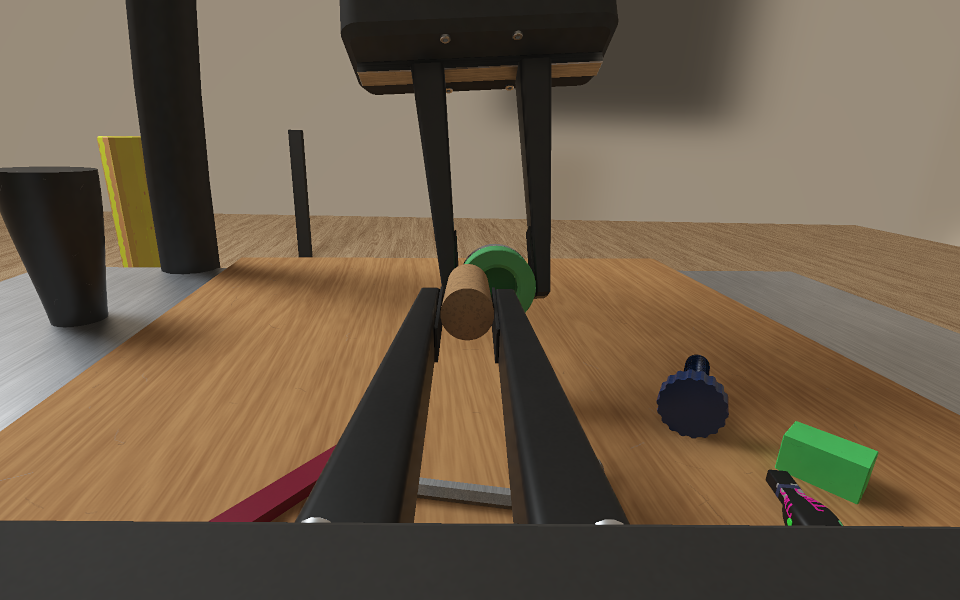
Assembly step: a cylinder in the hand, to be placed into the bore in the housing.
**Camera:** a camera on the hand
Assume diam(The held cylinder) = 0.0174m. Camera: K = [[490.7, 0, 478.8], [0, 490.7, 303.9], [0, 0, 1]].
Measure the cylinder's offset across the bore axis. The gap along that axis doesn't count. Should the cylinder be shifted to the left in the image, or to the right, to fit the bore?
It should be shifted to the right.
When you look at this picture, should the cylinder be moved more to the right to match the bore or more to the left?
right
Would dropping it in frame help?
Yes
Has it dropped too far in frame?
No
